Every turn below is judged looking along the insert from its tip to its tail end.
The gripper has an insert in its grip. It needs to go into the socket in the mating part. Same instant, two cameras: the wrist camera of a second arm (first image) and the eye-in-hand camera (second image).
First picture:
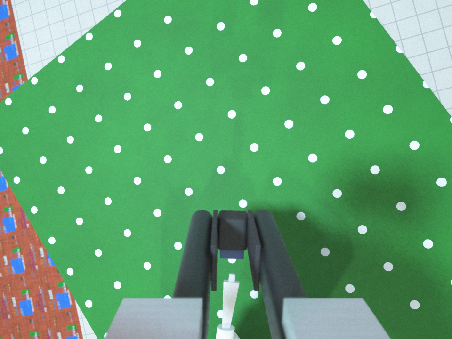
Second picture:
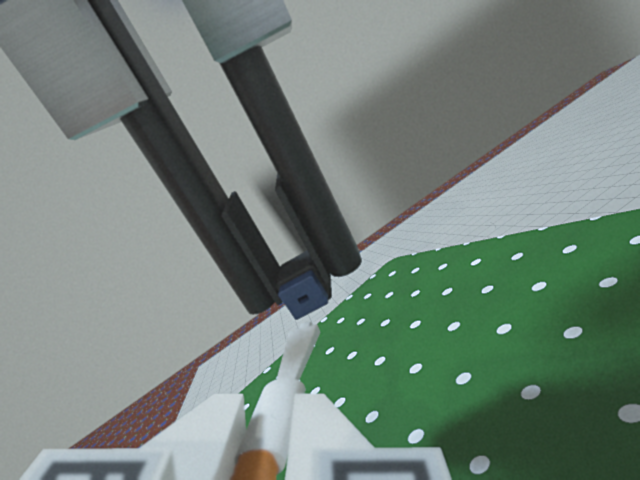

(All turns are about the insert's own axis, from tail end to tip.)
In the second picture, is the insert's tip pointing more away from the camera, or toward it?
away
